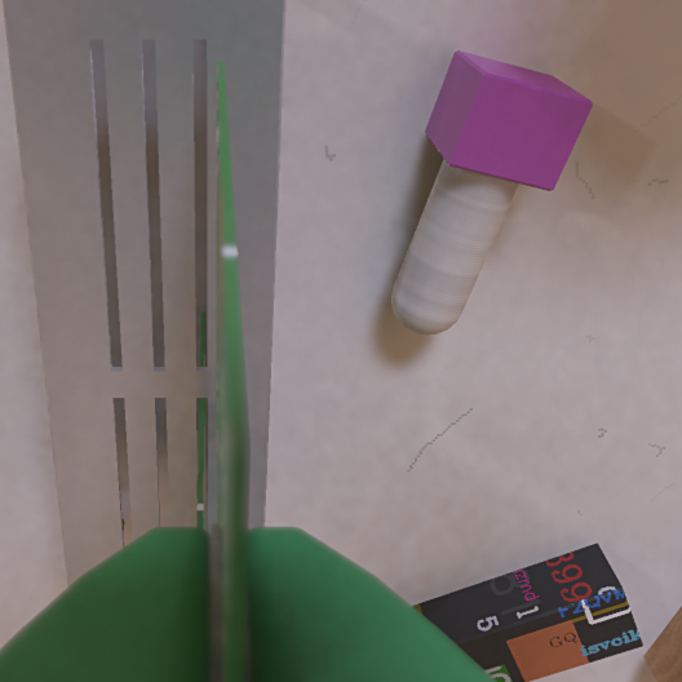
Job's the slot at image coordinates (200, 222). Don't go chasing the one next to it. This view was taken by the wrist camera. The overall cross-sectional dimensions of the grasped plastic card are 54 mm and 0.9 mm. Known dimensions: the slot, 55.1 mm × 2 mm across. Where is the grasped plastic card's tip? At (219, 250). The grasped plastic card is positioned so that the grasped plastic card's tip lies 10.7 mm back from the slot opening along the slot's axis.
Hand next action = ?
Move the grasped plastic card 2.8 mm left. Then slide it straight in.
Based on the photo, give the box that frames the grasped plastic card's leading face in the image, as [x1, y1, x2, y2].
[216, 71, 224, 396]
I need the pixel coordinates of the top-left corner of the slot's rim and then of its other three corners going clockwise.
(192, 42), (206, 42), (207, 369), (196, 369)
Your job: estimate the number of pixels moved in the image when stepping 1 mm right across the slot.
6.3
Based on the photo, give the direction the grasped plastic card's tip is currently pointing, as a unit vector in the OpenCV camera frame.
[0.00, -0.50, 0.87]
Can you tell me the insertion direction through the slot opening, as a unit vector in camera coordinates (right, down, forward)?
[0.00, -0.50, 0.87]
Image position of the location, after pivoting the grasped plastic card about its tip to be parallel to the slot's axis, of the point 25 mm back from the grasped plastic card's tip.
(221, 331)
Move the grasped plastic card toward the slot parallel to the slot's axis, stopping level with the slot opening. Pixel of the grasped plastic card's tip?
(218, 223)
